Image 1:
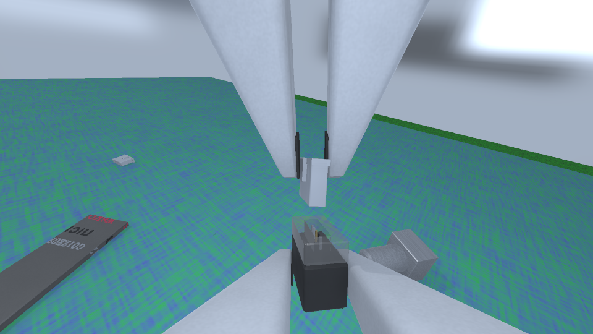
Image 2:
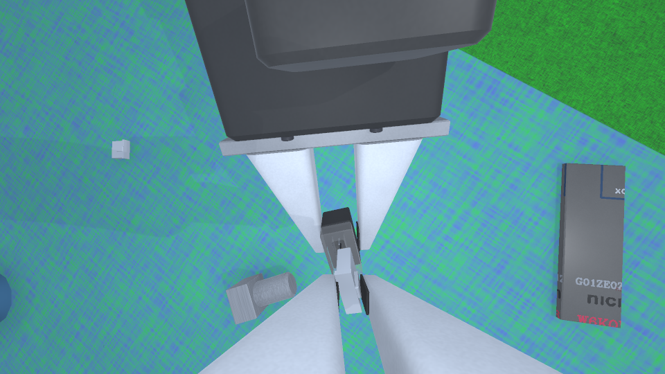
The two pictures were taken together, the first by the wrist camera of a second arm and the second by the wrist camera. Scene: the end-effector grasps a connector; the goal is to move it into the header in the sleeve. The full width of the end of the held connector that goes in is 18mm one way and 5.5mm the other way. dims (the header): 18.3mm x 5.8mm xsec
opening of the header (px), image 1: (316, 226)
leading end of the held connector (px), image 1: (310, 200)
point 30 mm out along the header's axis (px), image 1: (318, 148)
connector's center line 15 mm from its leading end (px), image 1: (313, 158)
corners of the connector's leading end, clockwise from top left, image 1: (298, 195), (312, 195), (325, 207), (309, 207)
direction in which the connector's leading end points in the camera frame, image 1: [-0.06, 1.00, 0.07]
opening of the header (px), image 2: (342, 256)
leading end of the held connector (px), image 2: (348, 264)
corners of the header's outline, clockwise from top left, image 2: (331, 242), (343, 239), (352, 269), (340, 271)
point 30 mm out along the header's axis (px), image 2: (344, 312)
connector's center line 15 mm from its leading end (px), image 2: (348, 294)
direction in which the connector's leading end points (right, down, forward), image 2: [0.07, -0.39, 0.92]
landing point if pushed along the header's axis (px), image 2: (347, 248)
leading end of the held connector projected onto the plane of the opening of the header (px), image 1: (310, 231)
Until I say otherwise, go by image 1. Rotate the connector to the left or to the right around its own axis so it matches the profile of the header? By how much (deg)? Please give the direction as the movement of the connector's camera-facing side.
0 degrees
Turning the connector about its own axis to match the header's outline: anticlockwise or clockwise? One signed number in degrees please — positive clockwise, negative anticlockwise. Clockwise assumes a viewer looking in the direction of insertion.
0
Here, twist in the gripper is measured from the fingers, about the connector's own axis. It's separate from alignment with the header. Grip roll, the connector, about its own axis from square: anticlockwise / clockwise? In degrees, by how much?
anticlockwise, 15 degrees
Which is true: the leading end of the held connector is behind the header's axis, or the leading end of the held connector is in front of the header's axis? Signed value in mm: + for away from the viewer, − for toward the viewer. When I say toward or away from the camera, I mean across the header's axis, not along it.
-4.8
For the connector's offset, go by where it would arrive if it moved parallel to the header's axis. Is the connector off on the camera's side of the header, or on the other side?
the camera's side
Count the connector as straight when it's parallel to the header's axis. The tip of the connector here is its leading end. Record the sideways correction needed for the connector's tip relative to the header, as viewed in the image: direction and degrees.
Right, 2°
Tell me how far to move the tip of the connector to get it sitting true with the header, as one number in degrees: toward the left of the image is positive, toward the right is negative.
-2°
